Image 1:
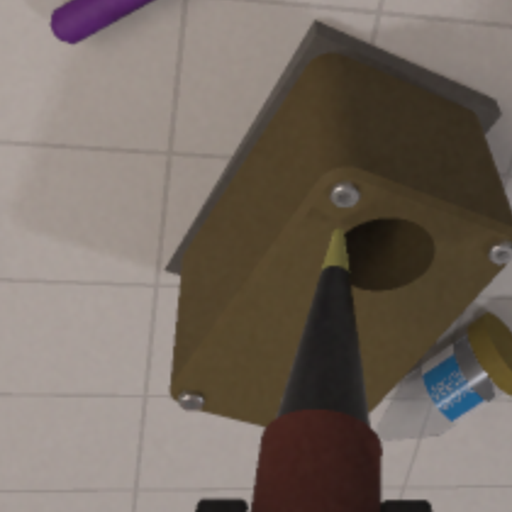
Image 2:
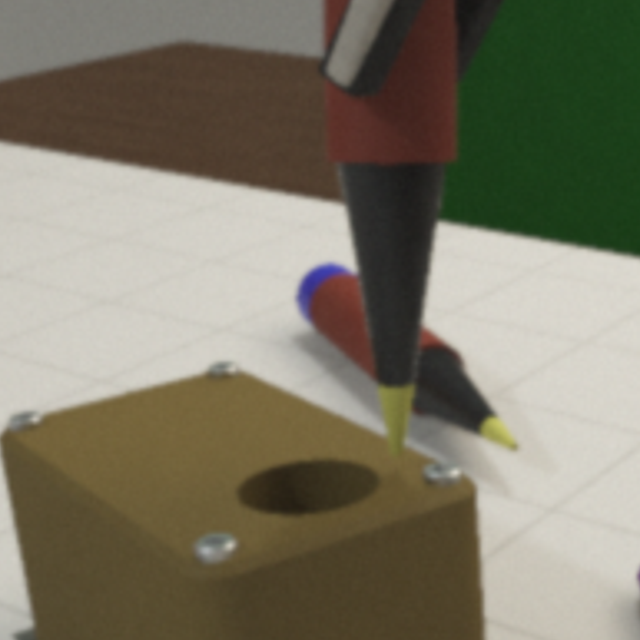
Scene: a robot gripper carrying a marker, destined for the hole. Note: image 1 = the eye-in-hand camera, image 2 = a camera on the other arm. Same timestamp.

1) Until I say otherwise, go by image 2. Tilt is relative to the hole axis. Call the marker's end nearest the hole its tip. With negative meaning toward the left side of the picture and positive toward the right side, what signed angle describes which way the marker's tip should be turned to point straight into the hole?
+4°

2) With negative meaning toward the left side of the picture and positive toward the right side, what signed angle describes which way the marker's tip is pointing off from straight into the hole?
-4°

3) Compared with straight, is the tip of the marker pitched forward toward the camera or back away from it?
The tip is pitched forward toward the camera.

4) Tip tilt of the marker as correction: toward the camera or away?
As correction, the tip should be tilted 7° away from the camera.

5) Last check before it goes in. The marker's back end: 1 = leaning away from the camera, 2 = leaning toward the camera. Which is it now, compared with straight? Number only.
1

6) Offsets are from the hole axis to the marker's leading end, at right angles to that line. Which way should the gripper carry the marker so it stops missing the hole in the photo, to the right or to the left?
It should carry it to the left.

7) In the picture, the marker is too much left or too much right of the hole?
Too much right

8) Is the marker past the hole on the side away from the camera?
Yes

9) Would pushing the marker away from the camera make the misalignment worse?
Yes
